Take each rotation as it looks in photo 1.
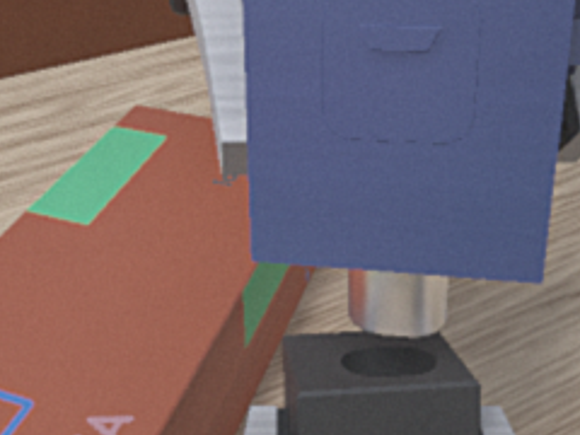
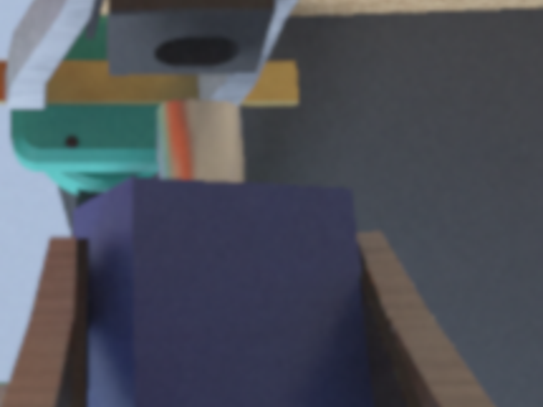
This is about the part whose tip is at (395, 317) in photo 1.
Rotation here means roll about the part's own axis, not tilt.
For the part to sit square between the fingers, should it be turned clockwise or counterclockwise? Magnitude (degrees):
17 deg counterclockwise

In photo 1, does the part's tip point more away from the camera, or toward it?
away
